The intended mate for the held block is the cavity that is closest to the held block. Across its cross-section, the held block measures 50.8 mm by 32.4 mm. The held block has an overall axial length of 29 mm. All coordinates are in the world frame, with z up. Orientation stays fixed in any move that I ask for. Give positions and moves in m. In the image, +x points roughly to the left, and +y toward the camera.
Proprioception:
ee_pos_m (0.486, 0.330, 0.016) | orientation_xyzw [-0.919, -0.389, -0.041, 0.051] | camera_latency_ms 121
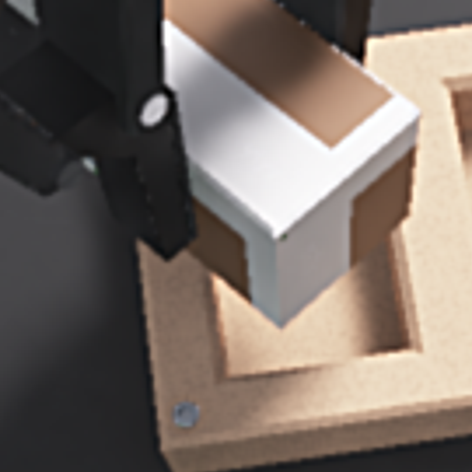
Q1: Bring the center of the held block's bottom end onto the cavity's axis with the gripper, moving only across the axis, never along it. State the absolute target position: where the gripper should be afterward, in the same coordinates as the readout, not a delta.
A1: (0.477, 0.327, 0.016)
